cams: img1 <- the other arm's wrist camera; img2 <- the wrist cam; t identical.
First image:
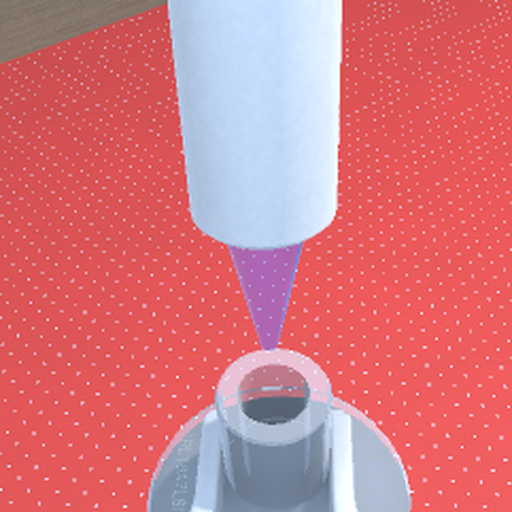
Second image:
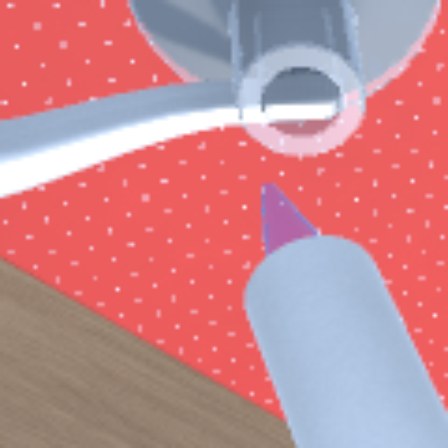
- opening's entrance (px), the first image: [273, 393]
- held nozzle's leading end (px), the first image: [269, 345]
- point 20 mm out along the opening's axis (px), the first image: [268, 307]
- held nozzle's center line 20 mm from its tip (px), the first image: [263, 210]
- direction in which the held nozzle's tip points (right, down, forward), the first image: [0.01, 0.77, 0.64]
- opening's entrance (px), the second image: [301, 102]
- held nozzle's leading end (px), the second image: [268, 189]
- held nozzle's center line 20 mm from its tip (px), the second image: [311, 288]
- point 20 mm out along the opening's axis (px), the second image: [311, 192]
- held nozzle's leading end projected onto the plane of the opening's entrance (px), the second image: [261, 104]
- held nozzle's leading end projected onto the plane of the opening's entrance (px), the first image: [273, 423]

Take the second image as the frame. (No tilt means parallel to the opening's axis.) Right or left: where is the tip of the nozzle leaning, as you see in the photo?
left

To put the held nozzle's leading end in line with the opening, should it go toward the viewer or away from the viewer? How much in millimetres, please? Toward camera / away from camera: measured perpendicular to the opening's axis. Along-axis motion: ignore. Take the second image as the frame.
0.0 mm
